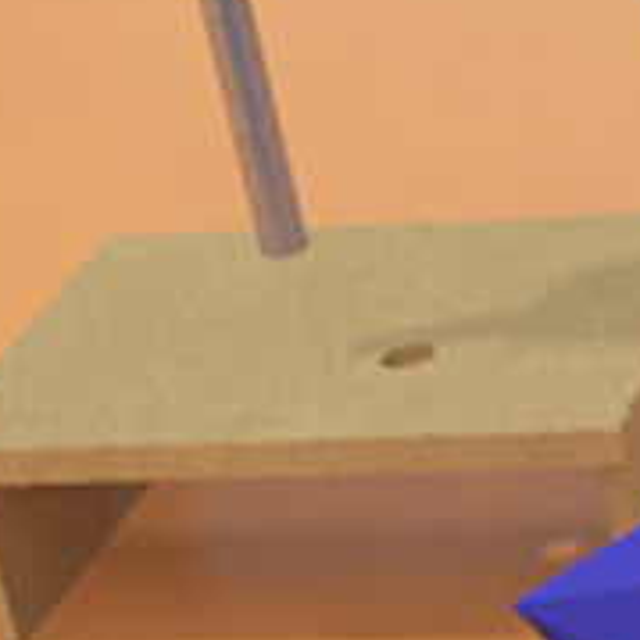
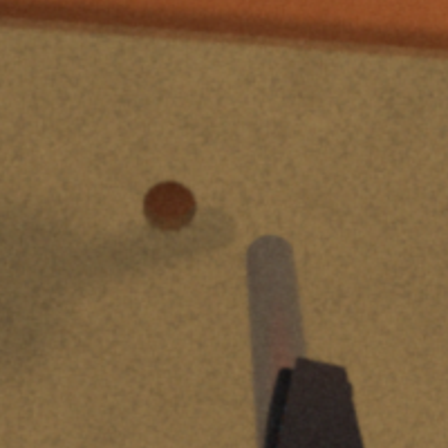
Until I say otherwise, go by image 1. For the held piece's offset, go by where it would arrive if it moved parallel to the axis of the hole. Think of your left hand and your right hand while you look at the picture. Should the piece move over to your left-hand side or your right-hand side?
It should move over to the right-hand side.

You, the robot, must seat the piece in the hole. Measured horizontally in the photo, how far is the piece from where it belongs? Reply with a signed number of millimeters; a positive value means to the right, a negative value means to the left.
-13 mm

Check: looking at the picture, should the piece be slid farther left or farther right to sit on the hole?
Farther right

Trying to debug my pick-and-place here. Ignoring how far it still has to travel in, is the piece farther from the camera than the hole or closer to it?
Farther
